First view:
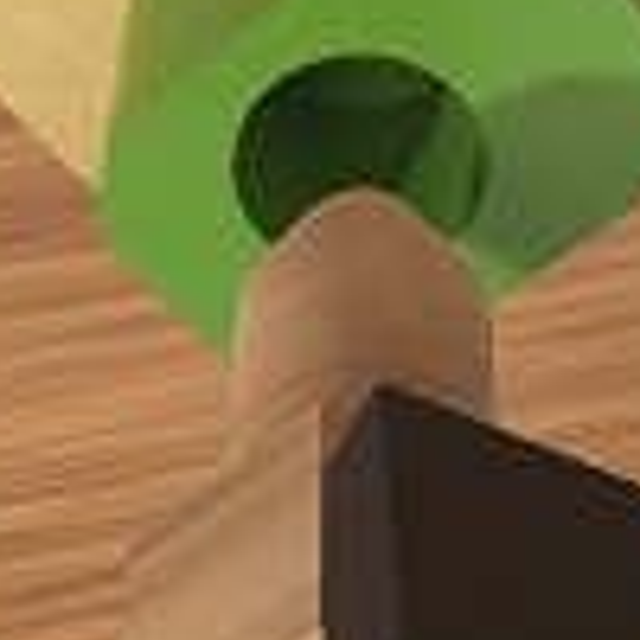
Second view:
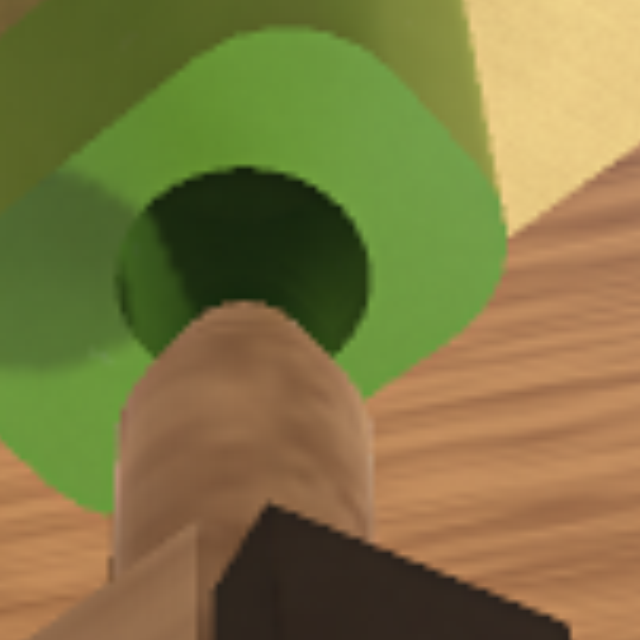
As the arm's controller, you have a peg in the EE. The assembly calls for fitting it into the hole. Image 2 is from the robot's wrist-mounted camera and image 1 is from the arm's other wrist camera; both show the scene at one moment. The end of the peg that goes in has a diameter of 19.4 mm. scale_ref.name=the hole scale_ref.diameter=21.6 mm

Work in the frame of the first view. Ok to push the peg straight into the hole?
Yes. It's lined up and straight, so slide it straight in.
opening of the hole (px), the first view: (360, 168)
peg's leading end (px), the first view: (361, 244)
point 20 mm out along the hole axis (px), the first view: (362, 302)
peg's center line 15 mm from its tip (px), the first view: (363, 352)
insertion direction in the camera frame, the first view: [-0.01, -0.57, 0.82]
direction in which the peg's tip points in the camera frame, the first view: [-0.01, -0.57, 0.82]
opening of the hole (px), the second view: (243, 281)
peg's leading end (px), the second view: (243, 357)
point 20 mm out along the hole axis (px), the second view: (244, 415)
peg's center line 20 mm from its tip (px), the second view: (244, 506)
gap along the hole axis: 12 mm
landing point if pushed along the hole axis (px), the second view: (243, 281)
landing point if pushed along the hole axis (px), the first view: (360, 168)
